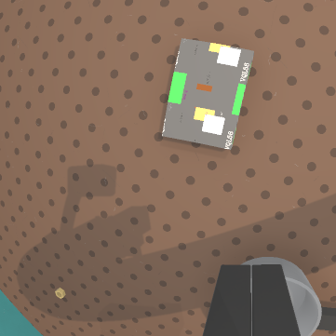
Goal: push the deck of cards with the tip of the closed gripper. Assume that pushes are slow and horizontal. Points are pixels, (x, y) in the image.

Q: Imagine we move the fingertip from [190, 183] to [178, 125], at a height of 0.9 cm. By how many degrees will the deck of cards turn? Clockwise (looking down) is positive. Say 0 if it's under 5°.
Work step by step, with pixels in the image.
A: In the image, it goes mostly up.
The center of mass is at [207, 93].
The push's line passes left of the center of mass.
Pushing up, left of the center of mass, turns it clockwise.
Answer: 14
